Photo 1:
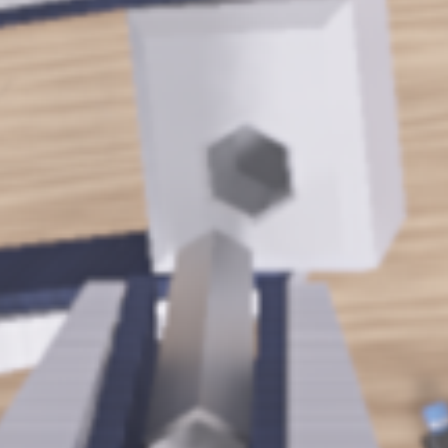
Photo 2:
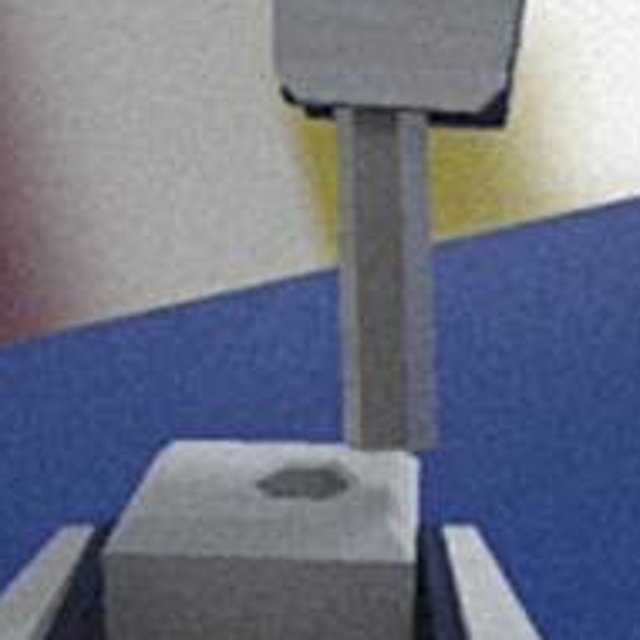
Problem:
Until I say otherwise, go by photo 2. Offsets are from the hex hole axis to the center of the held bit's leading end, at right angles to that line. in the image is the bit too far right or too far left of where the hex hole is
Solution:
too far right
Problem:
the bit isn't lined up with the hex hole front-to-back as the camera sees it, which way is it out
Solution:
forward, toward the camera
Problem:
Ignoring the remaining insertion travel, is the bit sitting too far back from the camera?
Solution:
No.
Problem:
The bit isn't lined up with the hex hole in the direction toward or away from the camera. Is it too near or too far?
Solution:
Too near
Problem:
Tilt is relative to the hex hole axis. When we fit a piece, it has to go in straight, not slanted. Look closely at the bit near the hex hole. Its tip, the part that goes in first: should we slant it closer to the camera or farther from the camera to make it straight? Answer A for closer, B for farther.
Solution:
B
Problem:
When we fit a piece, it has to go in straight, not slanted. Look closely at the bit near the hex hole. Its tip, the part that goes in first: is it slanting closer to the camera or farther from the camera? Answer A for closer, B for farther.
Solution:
A
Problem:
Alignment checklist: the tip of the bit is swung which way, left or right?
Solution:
right
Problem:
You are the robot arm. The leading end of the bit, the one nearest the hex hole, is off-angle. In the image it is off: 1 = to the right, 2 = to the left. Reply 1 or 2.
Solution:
1
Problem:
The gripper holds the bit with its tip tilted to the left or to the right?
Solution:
The tip is tilted to the right.
